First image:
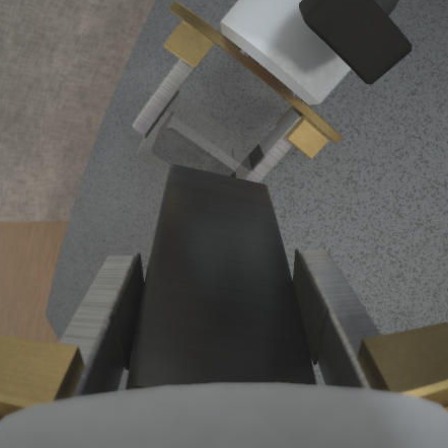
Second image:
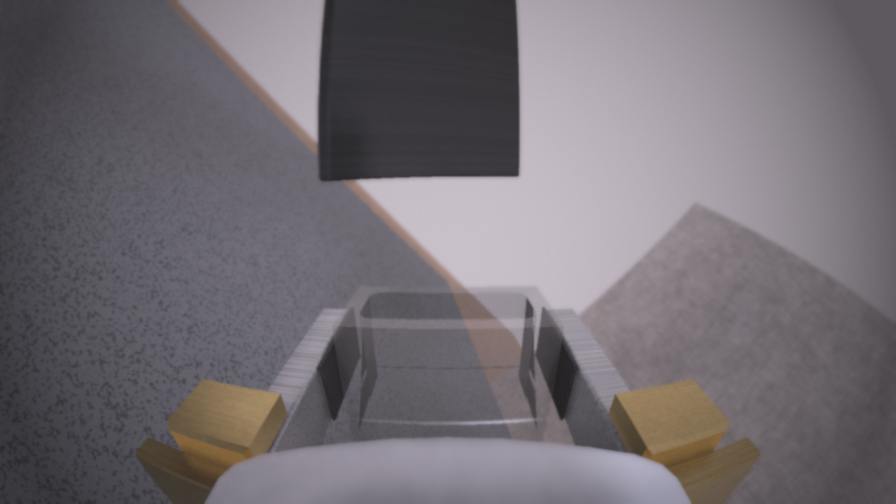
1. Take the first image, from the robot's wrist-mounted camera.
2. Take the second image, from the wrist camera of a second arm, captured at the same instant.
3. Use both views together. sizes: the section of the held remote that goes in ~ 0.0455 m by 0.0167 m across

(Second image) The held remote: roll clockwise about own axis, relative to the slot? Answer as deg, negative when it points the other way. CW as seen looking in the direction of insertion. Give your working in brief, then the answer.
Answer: Across its leading end, its midline runs from [319, 181] to [504, 176]
Matched to the slot, that would run from [325, 179] to [519, 177]
So it's rolled about 24° anticlockwise
Answer: -24

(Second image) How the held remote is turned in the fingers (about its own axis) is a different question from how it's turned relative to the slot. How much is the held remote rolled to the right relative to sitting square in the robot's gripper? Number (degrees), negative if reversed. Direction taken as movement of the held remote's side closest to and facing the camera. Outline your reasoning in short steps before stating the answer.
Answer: Across its leading end, its midline runs from [319, 181] to [504, 176]
Square in the fingers, that would run from [324, 181] to [489, 175]
So it's rolled about 16° to the left
Answer: -16

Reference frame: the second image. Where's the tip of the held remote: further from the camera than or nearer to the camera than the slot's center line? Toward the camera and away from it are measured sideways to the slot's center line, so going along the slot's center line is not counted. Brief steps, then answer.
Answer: The second image: leading end at [420, 176], slot at [448, 305]
The first image: leading end at [216, 189], slot at [194, 162]
Let g be the gap along the axis, d the offset away from the second image's camera, and s the offset to the right in the second image
s ≈ -6.7 mm
In the second image it looks 28.8 mm out along the axis: 0.92 g + 0.4 d + 0.02 s = 28.8
In the first image it looks 11.2 mm out along the axis: 0.45 g + 0.78 d - 0.44 s = 11.2
Solving: g = 35.8 mm, d = -10.1 mm
Answer: nearer
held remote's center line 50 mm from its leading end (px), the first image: [218, 267]
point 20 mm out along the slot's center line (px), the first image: [193, 180]
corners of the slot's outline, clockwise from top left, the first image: [168, 125], [239, 174], [218, 196], [149, 151]
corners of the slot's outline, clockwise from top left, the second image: [371, 292], [524, 292], [539, 317], [356, 317]
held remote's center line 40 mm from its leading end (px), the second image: [421, 14]
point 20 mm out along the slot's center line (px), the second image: [448, 235]
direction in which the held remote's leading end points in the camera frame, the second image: [0.00, 0.97, 0.25]
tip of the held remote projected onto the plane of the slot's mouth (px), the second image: [423, 320]
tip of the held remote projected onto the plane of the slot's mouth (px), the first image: [215, 155]
